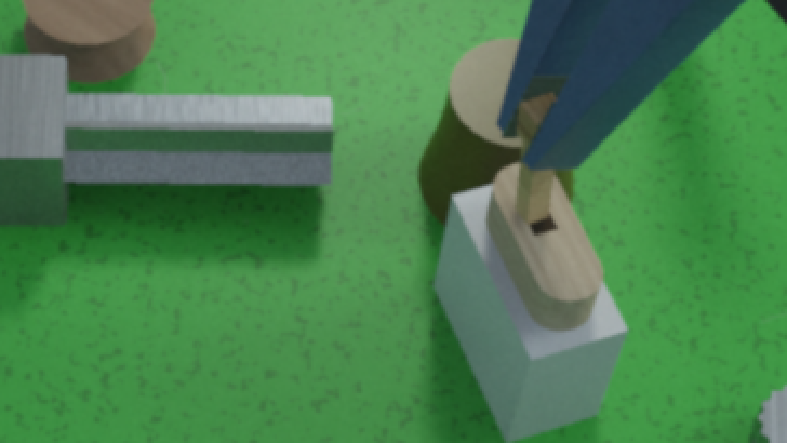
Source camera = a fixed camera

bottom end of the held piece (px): (531, 212)
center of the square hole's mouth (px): (541, 221)
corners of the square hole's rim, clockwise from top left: (523, 214), (547, 207), (558, 229), (534, 236)
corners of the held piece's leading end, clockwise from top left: (514, 208), (536, 200), (548, 216), (526, 224)
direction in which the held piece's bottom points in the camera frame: [0.01, 0.67, 0.75]
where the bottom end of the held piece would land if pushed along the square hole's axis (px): (531, 214)
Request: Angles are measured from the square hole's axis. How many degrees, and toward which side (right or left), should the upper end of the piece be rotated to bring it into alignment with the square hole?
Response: 5° to the right
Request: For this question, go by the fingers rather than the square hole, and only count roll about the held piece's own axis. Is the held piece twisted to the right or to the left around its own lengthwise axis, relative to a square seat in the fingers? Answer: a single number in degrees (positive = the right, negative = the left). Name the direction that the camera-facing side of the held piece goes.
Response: 0
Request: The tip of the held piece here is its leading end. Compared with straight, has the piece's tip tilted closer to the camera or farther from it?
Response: Closer to the camera.
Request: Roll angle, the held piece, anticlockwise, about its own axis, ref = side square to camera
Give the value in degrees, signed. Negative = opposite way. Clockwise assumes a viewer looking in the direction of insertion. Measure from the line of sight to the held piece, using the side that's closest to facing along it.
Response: 34
